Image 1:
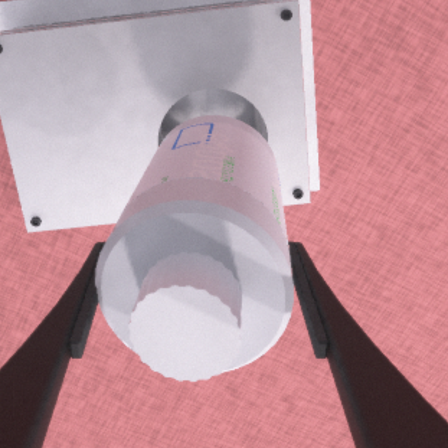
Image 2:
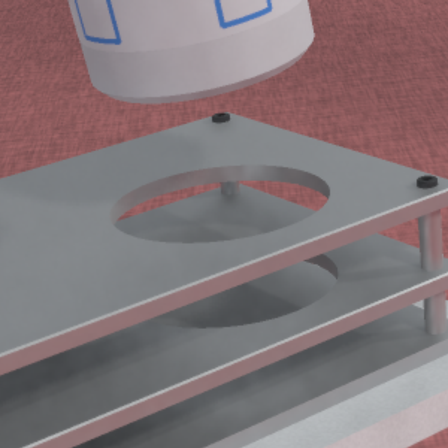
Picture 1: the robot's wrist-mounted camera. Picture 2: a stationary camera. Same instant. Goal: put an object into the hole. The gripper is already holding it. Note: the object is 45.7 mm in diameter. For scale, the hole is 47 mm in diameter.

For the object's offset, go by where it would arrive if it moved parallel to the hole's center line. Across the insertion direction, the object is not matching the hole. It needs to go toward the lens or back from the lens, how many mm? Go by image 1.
Toward the lens, 2 mm.
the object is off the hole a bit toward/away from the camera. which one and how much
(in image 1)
away, 2 mm
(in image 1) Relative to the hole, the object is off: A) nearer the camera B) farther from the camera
B
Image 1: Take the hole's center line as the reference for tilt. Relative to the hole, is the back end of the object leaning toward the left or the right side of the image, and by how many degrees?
Toward the left side, 6 degrees
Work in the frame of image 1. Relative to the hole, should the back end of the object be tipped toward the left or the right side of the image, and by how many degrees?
Toward the right side, 6 degrees
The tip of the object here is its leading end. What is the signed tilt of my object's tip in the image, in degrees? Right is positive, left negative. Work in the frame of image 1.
6°
